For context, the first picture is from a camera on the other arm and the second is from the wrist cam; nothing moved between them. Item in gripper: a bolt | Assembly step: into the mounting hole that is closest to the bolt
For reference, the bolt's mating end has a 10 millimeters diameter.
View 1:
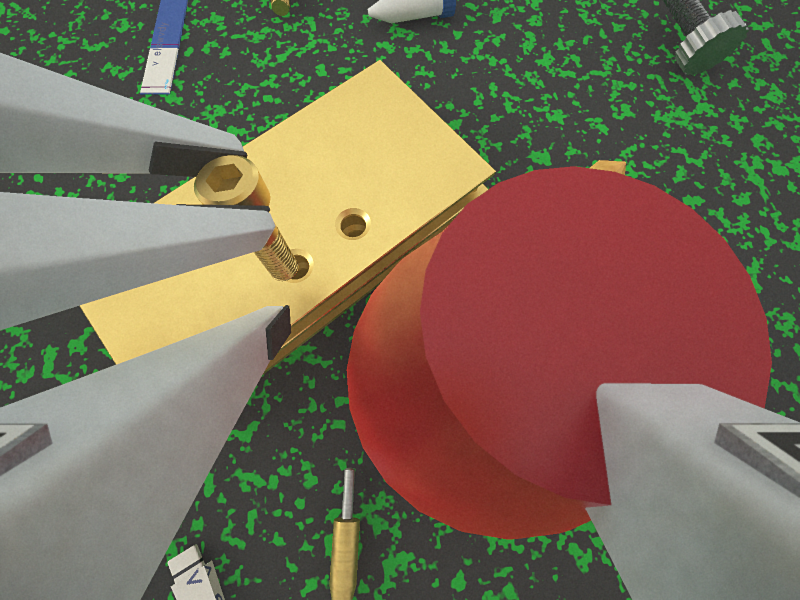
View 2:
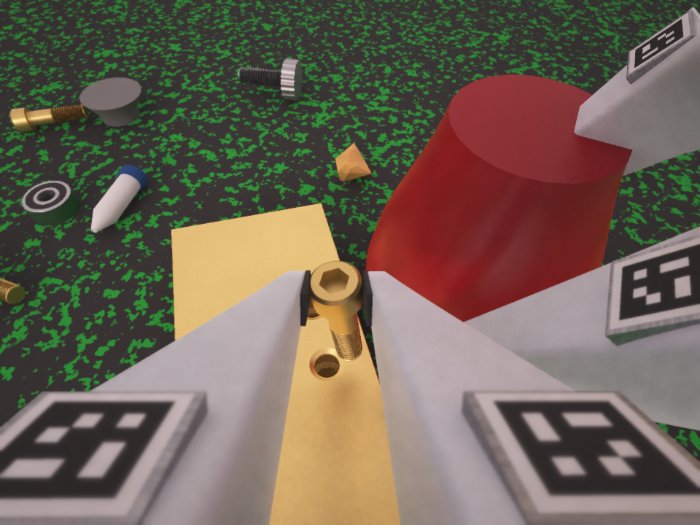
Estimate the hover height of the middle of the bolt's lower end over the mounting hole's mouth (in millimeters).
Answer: 18.7
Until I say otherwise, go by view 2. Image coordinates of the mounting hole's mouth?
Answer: (326, 364)
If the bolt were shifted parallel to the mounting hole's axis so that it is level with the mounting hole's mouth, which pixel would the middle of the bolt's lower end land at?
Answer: (348, 369)
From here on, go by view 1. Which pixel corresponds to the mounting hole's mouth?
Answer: (295, 265)
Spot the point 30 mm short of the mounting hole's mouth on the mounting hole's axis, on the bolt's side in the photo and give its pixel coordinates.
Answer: (272, 229)
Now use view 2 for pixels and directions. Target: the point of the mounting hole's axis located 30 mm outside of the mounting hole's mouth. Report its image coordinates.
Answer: (325, 329)
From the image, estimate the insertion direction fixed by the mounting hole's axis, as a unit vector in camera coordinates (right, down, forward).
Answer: [-0.02, 0.59, 0.80]
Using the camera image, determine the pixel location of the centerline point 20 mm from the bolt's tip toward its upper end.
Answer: (343, 323)
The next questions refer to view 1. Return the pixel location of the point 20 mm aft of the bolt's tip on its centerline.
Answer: (263, 236)
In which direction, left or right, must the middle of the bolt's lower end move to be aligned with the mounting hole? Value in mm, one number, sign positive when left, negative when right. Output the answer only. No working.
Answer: 1.6
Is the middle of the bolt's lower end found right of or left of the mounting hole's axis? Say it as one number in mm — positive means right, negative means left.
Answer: 1.6
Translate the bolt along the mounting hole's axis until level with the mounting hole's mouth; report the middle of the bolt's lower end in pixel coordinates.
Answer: (297, 287)
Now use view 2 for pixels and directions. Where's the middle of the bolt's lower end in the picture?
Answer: (349, 349)
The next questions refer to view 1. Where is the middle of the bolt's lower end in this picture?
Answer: (284, 268)
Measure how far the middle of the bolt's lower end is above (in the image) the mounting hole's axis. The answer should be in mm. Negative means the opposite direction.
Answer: -8.8
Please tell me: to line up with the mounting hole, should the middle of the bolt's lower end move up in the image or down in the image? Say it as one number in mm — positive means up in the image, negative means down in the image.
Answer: 8.8
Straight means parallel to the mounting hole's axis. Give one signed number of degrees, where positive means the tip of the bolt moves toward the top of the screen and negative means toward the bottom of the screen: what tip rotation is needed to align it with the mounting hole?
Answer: 6
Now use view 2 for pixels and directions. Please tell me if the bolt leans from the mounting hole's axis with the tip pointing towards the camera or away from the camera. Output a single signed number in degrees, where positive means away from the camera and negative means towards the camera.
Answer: 0
